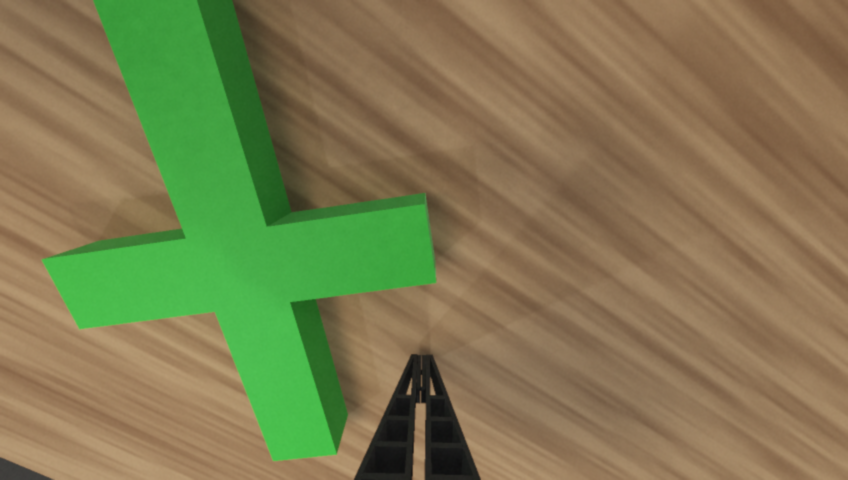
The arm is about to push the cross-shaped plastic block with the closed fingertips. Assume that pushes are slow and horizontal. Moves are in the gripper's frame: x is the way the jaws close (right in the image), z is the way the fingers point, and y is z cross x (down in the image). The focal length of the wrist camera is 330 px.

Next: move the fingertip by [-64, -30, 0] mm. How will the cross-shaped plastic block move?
It slides, and turns clockwise by about 20° (seen from above).
